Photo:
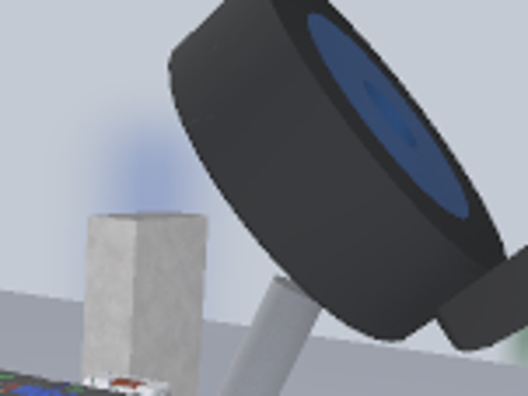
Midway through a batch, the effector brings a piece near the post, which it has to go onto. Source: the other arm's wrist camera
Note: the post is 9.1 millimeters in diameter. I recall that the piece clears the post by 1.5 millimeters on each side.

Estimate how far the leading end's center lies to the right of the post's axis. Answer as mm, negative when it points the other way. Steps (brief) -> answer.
Leading end at (294, 192), post at (299, 288)
Gap along the axis ≈ 13.7 mm
Pushed straight on, it lands at (255, 275)
Its miss has a component of 45.6 px left
Scale that way ≈ 6.51 px/mm
Offset = 45.6 / 6.51 = 7.0 mm
So: -7.0

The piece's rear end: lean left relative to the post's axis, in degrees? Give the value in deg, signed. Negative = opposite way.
-25

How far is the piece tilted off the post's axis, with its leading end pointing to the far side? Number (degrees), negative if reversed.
12

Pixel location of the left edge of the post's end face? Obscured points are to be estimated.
(273, 276)

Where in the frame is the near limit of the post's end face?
(297, 294)

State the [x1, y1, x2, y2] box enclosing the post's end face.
[273, 275, 325, 302]

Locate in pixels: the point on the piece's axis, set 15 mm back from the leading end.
(375, 127)

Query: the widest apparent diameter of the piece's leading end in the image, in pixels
369 px

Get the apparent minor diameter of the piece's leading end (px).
107 px

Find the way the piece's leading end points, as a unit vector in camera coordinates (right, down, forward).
[-0.72, 0.55, 0.42]

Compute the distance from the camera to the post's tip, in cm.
15.4 cm

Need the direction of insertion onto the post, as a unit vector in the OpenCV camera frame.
[-0.41, 0.87, 0.26]
